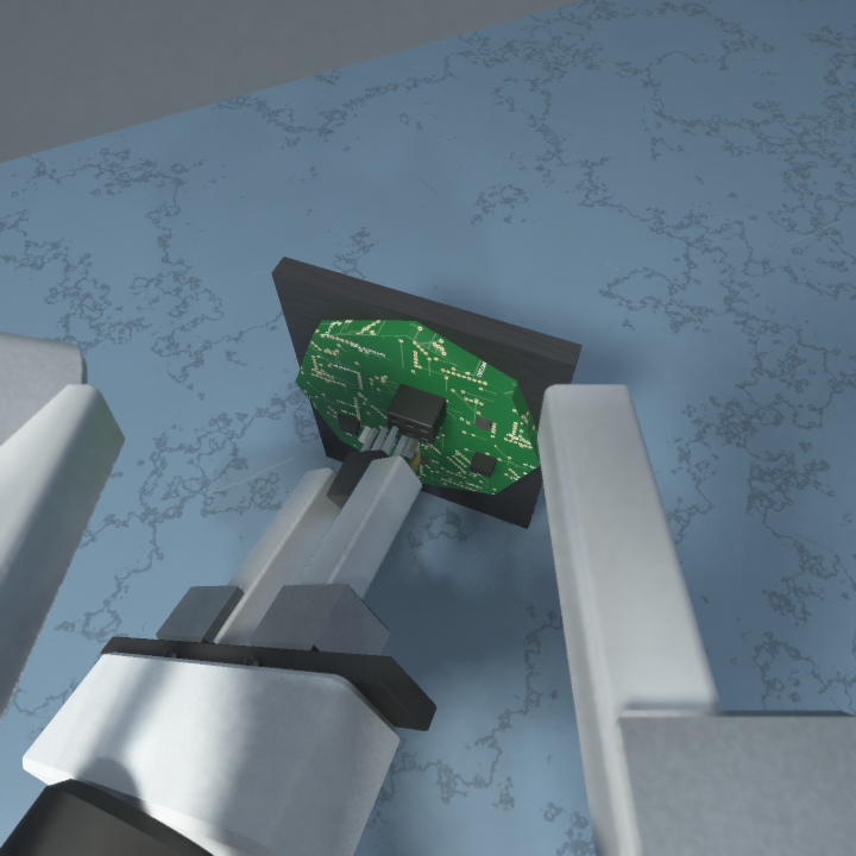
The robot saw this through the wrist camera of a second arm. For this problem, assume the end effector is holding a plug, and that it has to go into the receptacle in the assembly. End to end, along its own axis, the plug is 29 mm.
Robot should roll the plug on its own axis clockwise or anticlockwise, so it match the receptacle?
clockwise
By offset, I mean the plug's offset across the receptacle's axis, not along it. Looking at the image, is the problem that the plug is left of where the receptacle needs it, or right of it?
It's left of it.
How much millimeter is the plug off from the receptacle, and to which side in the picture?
5 mm to the left
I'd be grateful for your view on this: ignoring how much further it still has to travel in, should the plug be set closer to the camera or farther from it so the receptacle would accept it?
closer
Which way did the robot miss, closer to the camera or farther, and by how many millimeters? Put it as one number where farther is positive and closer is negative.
+7 mm
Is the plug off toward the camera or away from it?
away
